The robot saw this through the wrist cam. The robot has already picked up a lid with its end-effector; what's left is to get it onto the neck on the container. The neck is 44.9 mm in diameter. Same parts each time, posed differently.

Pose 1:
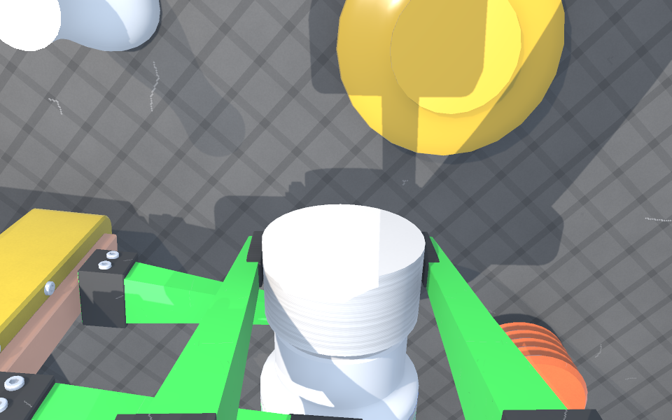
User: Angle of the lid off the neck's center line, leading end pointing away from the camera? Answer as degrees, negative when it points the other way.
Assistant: 0
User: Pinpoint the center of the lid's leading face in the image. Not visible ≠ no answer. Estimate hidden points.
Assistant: [341, 306]
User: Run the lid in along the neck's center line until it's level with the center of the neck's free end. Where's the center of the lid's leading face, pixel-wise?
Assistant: [341, 316]
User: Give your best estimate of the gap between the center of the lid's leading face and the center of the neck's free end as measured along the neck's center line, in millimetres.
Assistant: 4.1 mm

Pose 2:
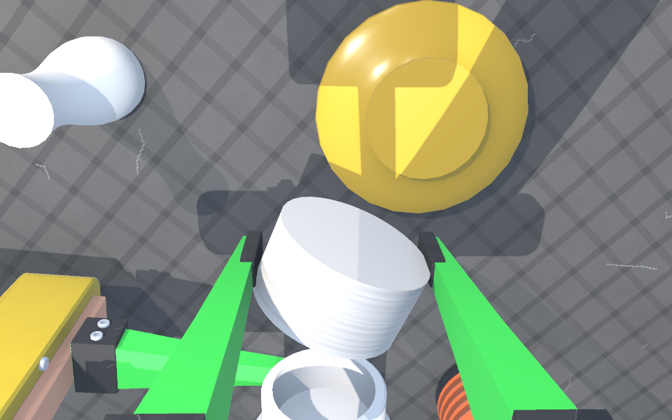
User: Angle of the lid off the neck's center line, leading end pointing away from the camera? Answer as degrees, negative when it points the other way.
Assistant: 0
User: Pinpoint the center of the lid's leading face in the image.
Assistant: [325, 303]
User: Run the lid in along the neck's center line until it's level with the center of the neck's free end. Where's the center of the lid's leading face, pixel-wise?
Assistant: [324, 386]
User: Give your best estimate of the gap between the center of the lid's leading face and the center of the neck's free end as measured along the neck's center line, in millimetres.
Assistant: 35.1 mm

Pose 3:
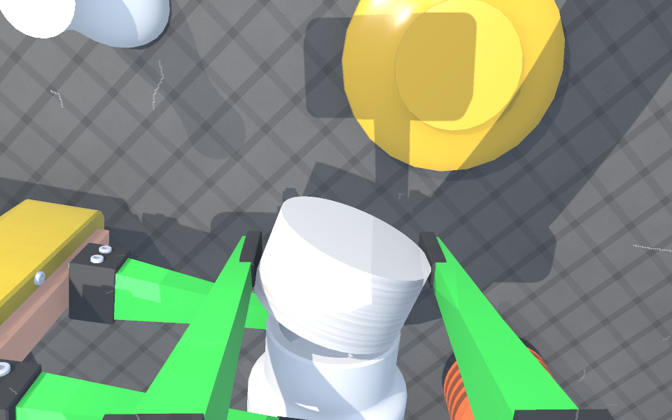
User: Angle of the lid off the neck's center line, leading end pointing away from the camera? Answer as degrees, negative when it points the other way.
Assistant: -3
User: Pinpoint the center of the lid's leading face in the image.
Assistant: [326, 302]
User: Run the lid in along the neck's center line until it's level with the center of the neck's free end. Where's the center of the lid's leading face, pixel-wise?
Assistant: [324, 322]
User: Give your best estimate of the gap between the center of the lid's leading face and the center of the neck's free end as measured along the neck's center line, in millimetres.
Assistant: 7.6 mm

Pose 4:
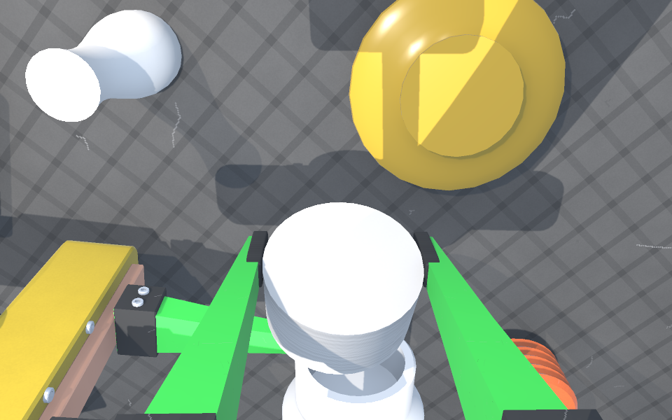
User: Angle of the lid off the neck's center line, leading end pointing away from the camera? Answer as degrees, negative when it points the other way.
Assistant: 21
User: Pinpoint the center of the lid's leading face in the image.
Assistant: [338, 305]
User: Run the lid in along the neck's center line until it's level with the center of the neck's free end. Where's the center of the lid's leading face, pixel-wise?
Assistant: [337, 357]
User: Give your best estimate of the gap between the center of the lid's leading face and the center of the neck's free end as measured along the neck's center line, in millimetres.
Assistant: 23.9 mm

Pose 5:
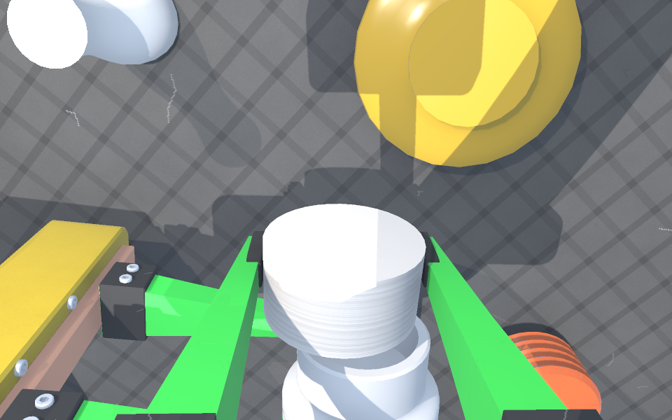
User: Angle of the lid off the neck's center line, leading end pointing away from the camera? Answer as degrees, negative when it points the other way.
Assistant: 2
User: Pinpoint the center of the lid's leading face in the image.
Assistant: [340, 306]
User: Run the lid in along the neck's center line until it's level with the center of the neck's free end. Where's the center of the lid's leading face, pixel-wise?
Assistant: [339, 328]
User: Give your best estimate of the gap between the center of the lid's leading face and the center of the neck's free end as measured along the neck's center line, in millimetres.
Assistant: 8.7 mm

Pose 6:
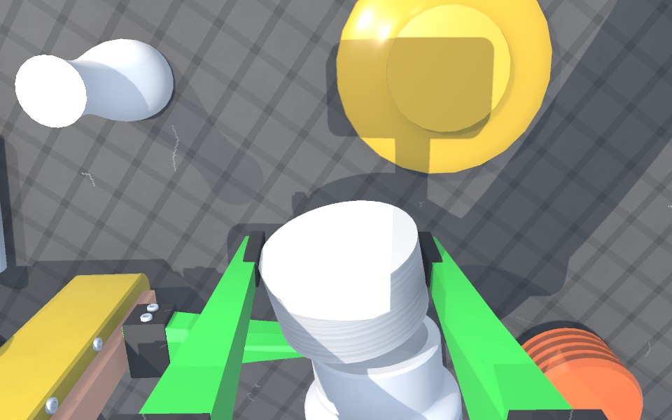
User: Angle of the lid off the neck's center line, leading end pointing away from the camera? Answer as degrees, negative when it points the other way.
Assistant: 11
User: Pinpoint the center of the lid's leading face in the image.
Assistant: [353, 306]
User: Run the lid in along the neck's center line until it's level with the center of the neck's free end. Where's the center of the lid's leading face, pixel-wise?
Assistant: [357, 337]
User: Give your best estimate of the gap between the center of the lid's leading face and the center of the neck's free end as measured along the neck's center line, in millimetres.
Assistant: 12.4 mm

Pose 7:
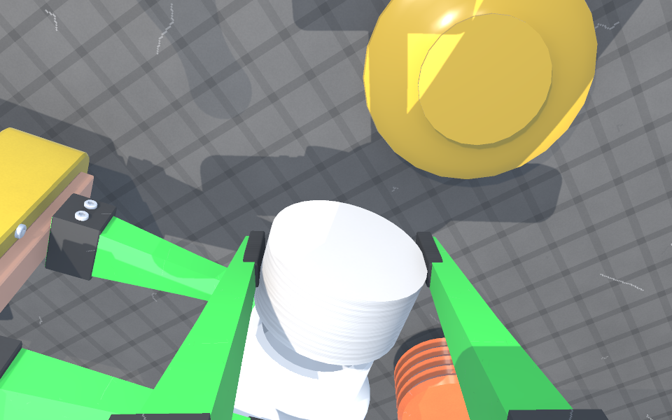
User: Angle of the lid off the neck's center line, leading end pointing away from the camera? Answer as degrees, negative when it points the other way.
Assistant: 0
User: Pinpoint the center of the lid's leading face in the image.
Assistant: [328, 306]
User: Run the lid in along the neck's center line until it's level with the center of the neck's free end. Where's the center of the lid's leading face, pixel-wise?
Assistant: [320, 325]
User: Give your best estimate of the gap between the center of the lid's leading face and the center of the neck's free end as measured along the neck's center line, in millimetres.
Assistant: 9.2 mm

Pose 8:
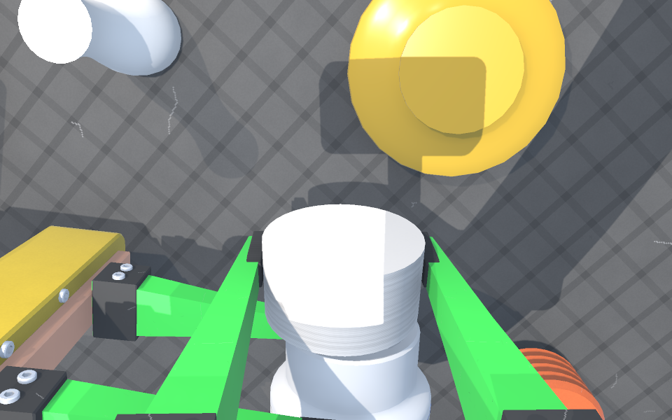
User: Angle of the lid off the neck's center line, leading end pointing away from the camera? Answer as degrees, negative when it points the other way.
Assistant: 6
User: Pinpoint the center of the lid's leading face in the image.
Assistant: [341, 306]
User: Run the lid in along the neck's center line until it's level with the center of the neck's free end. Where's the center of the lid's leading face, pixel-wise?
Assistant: [341, 322]
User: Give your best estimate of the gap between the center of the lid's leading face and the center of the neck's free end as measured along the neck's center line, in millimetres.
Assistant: 6.0 mm
